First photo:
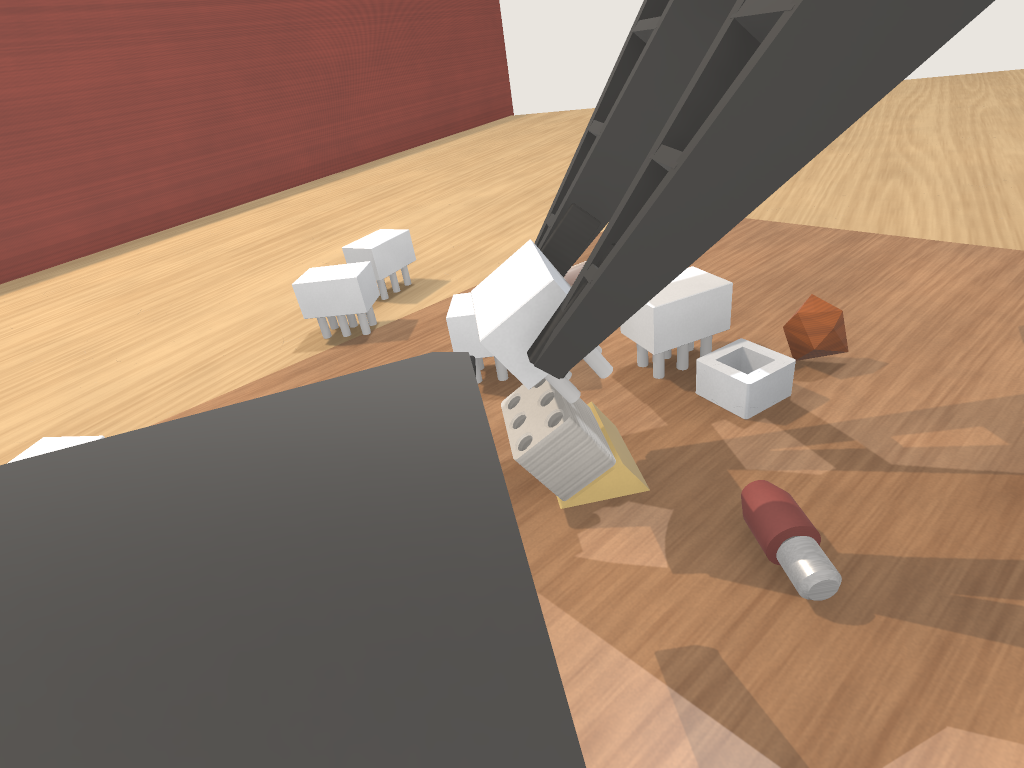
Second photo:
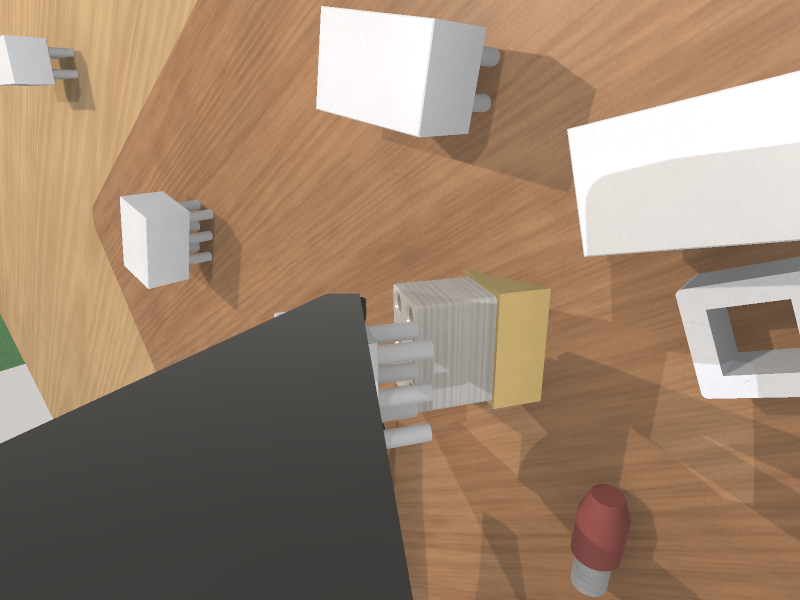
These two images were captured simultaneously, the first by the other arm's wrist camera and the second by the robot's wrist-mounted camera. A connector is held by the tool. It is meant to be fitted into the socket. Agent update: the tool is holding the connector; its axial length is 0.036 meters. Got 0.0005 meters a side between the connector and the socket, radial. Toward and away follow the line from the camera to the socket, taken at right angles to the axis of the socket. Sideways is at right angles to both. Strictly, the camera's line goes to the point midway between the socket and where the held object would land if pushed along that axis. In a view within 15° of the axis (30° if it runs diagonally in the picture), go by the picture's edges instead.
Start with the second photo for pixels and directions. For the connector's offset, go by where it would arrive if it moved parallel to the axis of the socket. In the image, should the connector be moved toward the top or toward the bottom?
Top
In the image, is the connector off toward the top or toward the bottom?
Bottom
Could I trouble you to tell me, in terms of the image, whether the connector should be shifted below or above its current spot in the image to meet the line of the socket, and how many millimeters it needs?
Above, 9.9 mm
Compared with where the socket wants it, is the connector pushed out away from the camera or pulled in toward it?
Pulled in
